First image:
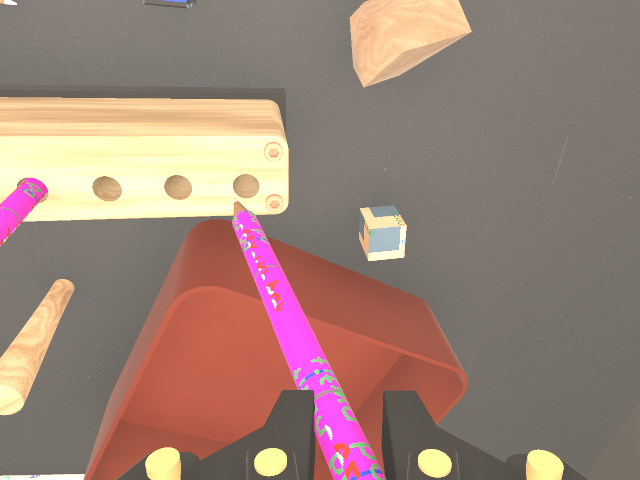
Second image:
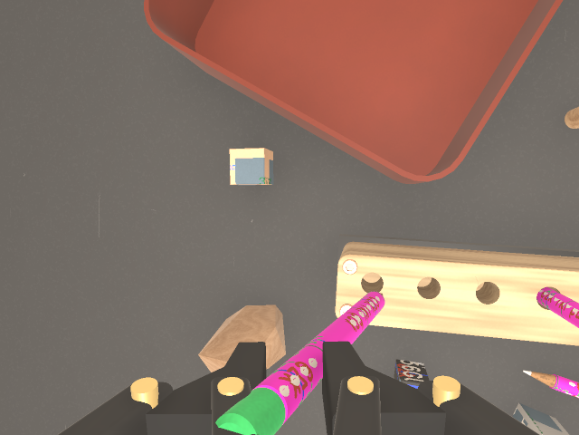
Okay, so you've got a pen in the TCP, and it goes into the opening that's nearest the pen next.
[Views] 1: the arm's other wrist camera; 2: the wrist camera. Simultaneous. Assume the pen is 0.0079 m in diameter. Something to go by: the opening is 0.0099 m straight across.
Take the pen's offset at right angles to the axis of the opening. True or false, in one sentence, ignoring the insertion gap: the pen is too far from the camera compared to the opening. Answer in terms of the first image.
False, it is not too far from the camera.

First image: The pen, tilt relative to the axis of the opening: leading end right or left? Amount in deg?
12.2° left

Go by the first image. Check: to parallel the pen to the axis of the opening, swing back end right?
no
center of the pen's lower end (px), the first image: (234, 199)
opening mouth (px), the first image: (246, 186)
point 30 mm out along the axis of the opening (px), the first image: (246, 224)
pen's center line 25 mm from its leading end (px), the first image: (250, 234)
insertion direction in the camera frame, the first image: [-0.15, -0.51, 0.84]
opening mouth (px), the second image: (372, 283)
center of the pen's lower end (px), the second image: (381, 294)
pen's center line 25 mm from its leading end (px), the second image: (369, 305)
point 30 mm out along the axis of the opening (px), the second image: (373, 298)
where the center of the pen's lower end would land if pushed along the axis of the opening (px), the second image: (380, 287)
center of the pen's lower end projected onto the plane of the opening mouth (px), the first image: (235, 183)

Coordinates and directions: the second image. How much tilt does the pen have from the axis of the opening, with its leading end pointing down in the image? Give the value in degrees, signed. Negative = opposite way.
+2.1

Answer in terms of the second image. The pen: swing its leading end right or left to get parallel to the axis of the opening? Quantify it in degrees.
12.0° left

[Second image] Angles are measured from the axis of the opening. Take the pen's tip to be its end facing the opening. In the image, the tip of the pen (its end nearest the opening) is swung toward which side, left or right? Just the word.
right
